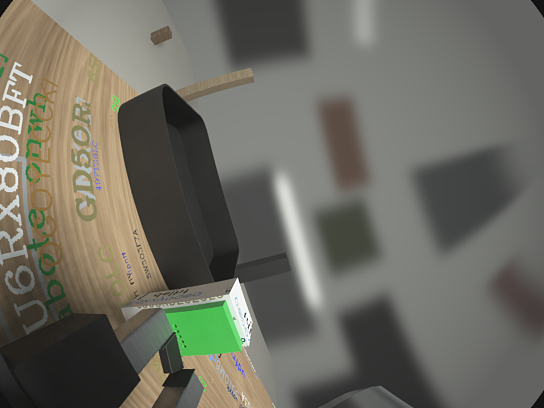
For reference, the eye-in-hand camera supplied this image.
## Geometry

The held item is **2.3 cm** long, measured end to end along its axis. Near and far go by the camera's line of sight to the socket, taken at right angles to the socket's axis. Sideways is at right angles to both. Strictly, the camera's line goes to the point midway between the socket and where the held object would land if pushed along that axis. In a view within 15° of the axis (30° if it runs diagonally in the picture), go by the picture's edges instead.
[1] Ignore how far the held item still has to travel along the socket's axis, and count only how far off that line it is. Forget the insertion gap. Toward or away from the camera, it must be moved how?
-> Toward the camera
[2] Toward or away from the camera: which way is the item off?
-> Away from the camera
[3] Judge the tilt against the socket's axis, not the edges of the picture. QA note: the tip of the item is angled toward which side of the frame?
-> Right
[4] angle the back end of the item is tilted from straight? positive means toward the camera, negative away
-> +30°
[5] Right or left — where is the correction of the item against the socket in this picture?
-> Left
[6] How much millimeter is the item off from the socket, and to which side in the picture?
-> 4.7 mm to the right
